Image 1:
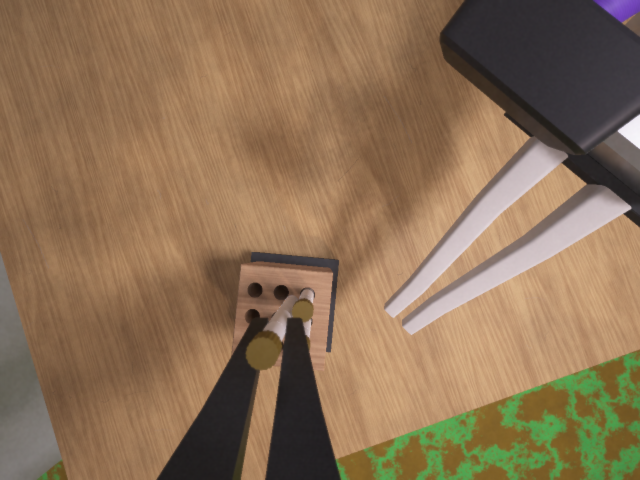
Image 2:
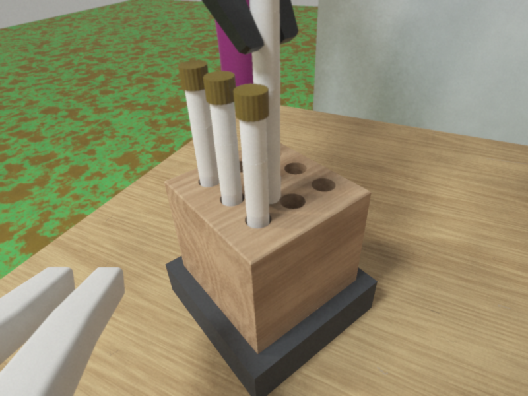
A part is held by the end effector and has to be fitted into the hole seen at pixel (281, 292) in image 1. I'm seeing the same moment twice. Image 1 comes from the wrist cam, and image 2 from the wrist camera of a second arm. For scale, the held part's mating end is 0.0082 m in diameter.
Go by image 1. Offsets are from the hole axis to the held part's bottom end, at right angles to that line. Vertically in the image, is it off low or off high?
Low

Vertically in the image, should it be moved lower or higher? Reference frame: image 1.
Higher

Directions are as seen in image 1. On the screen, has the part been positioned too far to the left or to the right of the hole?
It has been positioned too far to the right.

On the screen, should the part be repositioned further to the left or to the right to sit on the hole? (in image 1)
It should be repositioned further to the left.

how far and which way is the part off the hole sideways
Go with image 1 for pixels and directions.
7.2 mm right
